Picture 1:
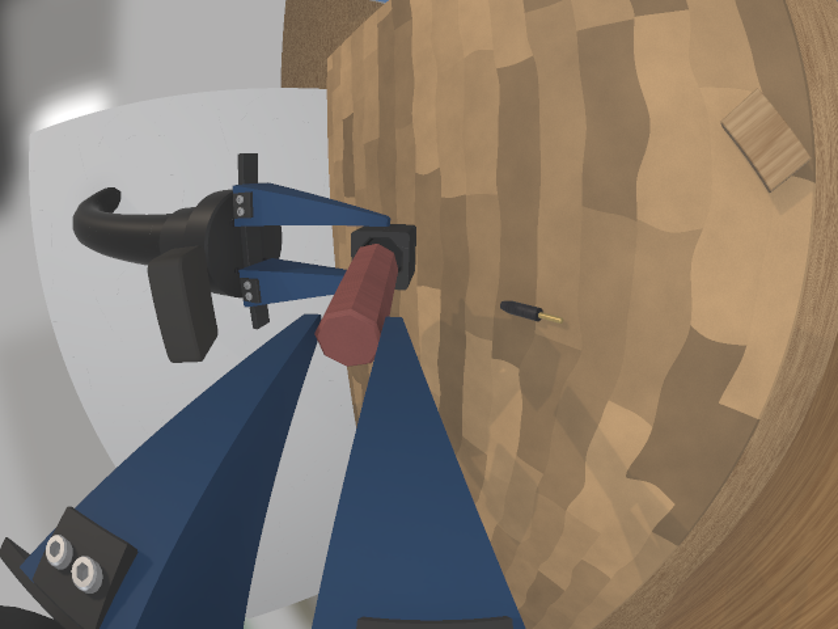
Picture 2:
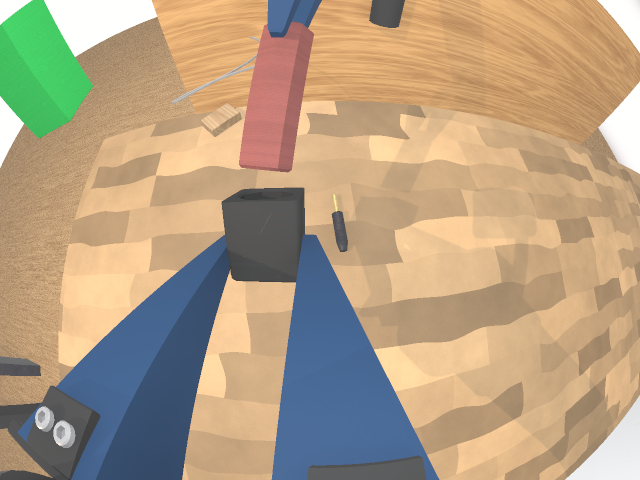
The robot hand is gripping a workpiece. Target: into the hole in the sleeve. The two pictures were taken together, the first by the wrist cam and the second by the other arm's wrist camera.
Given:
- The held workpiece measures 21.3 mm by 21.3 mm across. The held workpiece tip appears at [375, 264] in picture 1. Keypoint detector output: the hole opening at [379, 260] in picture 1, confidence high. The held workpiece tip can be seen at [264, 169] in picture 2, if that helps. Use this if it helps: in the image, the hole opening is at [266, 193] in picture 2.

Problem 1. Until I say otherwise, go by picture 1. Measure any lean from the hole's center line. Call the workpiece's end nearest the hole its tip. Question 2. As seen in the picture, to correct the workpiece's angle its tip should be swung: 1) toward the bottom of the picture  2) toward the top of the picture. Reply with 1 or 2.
1
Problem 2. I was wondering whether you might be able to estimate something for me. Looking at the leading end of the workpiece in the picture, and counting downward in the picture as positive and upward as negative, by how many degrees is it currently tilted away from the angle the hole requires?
-8.4°
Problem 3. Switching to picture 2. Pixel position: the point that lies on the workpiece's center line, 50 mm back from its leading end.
[282, 57]
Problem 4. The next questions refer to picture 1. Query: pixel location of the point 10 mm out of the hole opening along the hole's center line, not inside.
[375, 265]
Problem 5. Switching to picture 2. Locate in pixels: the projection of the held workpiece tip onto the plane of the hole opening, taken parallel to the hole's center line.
[265, 193]
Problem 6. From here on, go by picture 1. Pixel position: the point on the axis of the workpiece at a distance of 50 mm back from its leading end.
[355, 318]
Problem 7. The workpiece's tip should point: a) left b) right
b
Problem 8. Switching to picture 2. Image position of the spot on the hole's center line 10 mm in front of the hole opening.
[265, 170]
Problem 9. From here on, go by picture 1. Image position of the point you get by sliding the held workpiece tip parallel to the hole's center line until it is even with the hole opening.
[379, 260]
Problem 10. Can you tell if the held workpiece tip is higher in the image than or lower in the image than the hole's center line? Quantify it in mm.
0 mm
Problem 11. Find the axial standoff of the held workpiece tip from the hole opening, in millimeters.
10 mm
